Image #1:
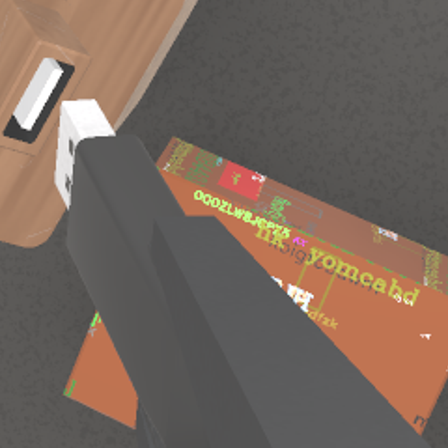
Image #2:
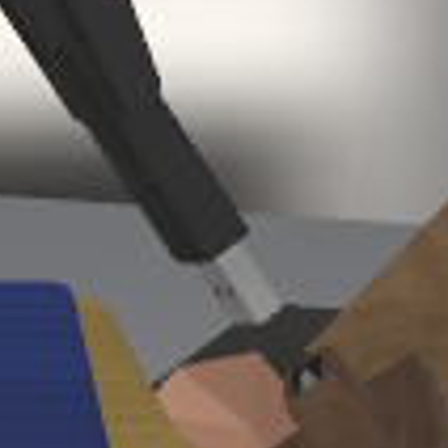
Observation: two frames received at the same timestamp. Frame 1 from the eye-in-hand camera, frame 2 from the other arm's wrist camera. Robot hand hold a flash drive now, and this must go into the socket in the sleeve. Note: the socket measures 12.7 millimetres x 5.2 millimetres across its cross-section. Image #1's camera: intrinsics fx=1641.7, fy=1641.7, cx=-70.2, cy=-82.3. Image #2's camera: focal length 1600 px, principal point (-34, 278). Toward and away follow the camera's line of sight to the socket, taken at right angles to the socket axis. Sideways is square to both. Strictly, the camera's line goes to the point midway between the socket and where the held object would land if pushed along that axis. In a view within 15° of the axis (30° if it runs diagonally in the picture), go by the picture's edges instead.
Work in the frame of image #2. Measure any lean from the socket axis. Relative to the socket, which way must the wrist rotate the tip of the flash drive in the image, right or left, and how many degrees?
Right, 6 degrees

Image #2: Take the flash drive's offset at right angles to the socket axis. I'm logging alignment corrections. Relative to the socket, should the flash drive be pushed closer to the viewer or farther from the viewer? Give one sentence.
It should be pushed farther from the viewer.

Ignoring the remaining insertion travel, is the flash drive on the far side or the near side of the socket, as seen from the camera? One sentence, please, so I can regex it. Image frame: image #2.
It is on the near side.
